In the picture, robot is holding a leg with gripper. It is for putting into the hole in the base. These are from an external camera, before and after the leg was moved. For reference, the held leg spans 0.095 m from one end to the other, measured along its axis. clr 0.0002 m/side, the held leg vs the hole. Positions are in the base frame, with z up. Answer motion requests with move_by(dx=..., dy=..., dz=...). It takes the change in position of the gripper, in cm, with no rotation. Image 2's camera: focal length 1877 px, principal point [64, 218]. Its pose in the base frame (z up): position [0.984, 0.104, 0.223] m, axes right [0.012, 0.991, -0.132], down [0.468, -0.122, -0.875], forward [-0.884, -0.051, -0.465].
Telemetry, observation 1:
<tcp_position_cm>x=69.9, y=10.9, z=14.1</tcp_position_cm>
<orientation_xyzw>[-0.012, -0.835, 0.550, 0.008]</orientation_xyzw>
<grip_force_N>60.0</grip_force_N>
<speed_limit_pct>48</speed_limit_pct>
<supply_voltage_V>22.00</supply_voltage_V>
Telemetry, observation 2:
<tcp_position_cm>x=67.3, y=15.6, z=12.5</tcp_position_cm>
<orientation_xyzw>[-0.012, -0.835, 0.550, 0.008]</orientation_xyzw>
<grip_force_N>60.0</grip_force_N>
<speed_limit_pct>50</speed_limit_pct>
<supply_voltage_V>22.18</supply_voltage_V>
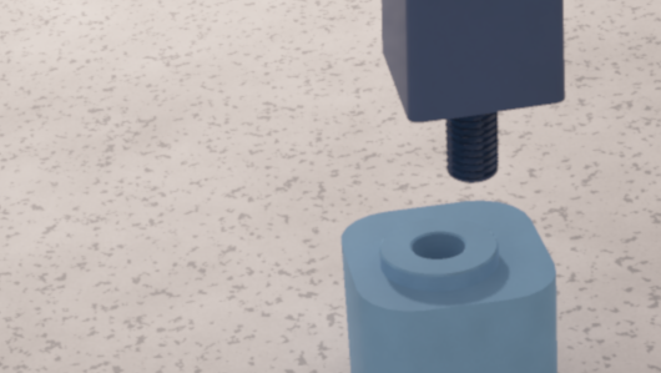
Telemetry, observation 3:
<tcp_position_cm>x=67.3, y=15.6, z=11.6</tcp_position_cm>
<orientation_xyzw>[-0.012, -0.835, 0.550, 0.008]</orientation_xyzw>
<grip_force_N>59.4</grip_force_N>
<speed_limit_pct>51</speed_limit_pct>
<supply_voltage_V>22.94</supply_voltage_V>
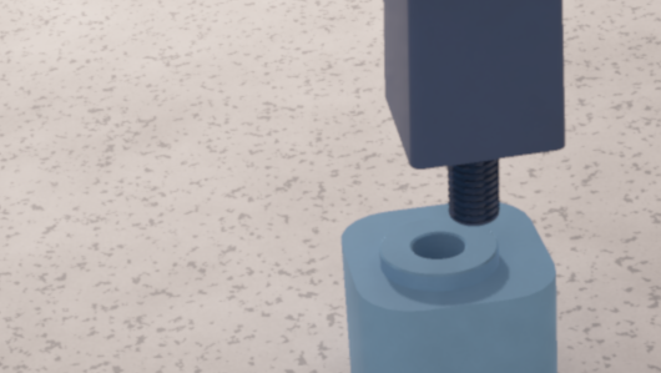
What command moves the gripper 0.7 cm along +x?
move_by(dx=0.7, dy=0.0, dz=0.0)
